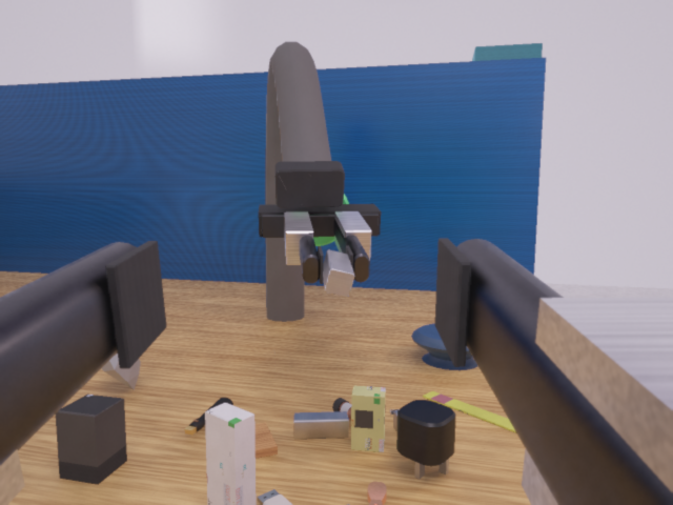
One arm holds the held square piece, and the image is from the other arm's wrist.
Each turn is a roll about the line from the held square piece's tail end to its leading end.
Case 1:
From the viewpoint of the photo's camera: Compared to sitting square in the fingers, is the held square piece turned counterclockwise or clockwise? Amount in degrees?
Clockwise, 14°
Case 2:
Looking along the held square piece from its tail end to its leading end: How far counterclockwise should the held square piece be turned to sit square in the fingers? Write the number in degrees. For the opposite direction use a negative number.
-14
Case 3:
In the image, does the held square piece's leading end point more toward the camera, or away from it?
Toward
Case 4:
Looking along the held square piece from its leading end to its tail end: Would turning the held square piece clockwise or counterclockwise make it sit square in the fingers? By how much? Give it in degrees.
Counterclockwise, 14°
